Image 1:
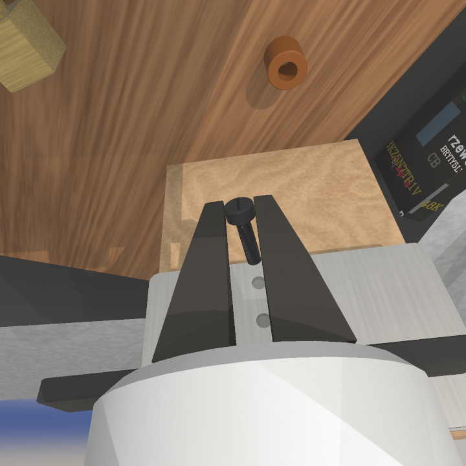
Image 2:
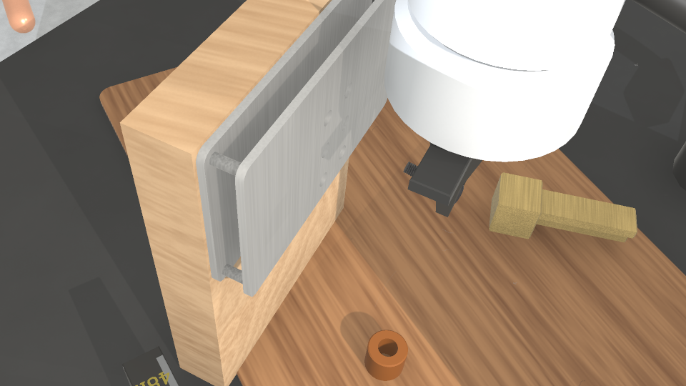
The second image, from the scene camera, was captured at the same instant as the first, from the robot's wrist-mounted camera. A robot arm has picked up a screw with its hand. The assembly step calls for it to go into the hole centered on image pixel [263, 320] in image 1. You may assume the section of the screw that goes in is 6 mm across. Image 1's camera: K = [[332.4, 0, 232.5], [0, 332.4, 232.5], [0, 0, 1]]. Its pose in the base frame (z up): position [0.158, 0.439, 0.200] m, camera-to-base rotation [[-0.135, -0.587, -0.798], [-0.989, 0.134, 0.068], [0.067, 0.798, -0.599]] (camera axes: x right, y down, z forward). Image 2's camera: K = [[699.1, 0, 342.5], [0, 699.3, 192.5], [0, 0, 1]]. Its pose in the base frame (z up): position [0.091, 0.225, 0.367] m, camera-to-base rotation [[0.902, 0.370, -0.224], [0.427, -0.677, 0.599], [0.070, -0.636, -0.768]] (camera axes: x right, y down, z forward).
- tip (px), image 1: [254, 260]
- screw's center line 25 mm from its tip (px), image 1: [239, 210]
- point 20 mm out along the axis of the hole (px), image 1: [261, 302]
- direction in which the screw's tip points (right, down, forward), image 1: [0.26, 0.79, 0.56]
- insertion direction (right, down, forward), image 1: [0.12, 0.59, 0.80]
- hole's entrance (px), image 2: [345, 122]
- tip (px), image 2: [406, 166]
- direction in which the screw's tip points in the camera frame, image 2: [-0.88, -0.47, -0.09]
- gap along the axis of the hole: 32.4 mm
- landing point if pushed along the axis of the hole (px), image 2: [344, 141]
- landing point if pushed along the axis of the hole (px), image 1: [258, 295]
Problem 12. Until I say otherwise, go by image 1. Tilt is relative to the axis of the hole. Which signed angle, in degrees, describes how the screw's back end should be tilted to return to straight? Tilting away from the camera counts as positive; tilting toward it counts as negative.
-18°
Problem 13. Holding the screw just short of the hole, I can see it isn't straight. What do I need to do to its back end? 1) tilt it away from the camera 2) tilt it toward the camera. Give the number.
2
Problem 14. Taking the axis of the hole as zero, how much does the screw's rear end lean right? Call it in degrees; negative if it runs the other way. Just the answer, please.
-7
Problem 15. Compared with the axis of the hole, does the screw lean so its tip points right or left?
right
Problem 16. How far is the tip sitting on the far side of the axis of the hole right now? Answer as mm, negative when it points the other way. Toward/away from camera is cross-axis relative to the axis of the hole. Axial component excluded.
13.1
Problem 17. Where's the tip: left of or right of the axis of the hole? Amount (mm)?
left, 1.0 mm
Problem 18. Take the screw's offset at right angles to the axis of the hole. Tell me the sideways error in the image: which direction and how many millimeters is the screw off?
Left, 1.0 mm
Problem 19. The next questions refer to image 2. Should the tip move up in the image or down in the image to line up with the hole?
up
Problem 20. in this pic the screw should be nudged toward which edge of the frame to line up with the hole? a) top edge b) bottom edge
a
